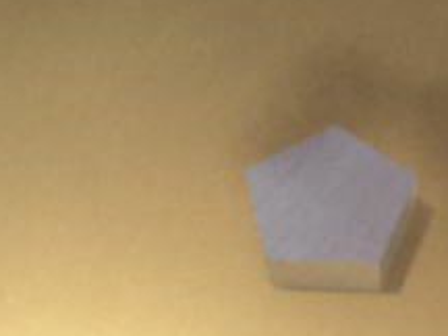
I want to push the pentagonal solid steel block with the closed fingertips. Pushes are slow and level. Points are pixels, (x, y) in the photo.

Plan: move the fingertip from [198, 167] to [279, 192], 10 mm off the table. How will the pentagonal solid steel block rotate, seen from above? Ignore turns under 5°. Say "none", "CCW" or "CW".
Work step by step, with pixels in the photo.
In the photo, it goes mostly right.
The center of mass is at [329, 211].
The push's line passes through the center of mass.
Pushing right, through the center of mass, slides it with almost no turn.
Answer: none
